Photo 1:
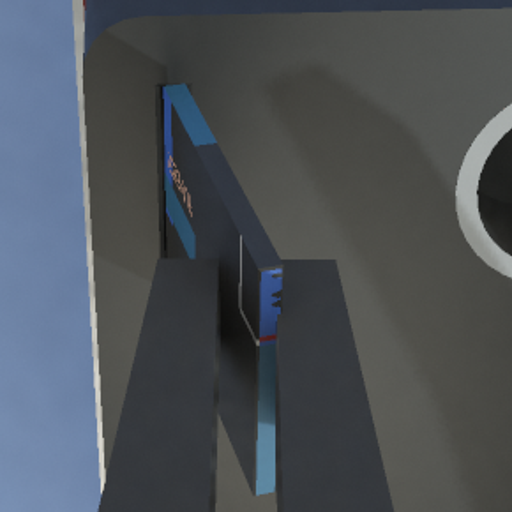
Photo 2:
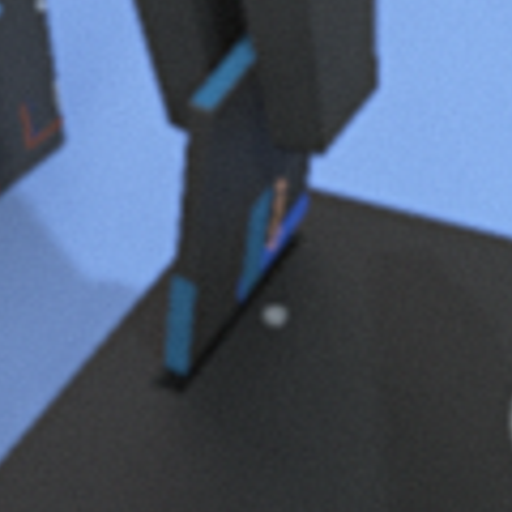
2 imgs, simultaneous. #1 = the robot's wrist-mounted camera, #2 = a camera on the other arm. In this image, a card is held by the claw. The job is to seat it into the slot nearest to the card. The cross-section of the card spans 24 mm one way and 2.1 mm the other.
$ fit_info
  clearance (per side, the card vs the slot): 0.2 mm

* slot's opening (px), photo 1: (175, 200)
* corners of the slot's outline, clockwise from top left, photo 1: (160, 88), (186, 88), (190, 302), (166, 303)
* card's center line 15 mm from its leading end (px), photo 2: (251, 171)
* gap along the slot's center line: 1.1 mm

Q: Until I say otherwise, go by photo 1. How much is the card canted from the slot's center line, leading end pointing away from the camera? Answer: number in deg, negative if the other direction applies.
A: -4
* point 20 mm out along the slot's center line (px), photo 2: (215, 127)
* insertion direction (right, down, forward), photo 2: [0.08, 0.84, 0.54]
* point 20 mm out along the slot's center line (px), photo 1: (184, 306)
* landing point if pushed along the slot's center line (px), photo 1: (175, 186)
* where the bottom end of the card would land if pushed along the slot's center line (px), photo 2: (238, 295)
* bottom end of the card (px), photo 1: (175, 191)

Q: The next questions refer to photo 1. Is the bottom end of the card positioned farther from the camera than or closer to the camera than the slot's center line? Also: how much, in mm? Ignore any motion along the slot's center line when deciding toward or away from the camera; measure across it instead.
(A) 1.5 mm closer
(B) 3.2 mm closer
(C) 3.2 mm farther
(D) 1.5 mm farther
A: A

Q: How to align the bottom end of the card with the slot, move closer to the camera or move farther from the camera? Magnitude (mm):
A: 1.5 mm farther
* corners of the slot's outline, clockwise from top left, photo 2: (278, 228), (301, 234), (179, 390), (154, 382)
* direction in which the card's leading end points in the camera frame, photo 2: [-0.07, 0.74, 0.66]
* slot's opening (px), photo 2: (231, 304)

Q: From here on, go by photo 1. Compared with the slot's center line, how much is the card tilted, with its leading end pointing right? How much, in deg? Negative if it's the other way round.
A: -12

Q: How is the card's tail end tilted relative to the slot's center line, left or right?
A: right
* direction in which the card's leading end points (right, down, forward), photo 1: [-0.30, -0.54, 0.79]
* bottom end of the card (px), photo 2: (237, 286)

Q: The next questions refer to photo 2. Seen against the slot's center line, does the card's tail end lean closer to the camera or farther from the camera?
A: closer

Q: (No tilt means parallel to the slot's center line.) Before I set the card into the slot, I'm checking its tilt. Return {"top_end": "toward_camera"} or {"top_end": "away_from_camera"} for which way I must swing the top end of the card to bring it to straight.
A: {"top_end": "away_from_camera"}
